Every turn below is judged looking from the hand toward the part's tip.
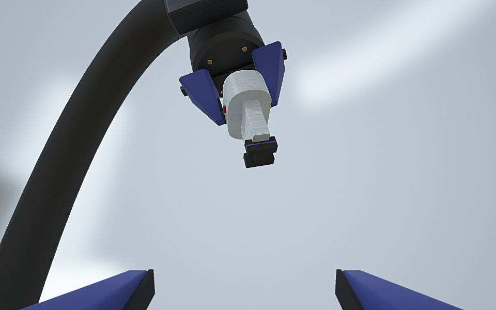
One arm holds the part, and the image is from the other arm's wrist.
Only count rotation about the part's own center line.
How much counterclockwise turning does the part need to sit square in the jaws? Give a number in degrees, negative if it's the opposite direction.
-17.7

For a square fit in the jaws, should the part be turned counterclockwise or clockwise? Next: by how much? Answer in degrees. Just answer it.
17.7 degrees clockwise
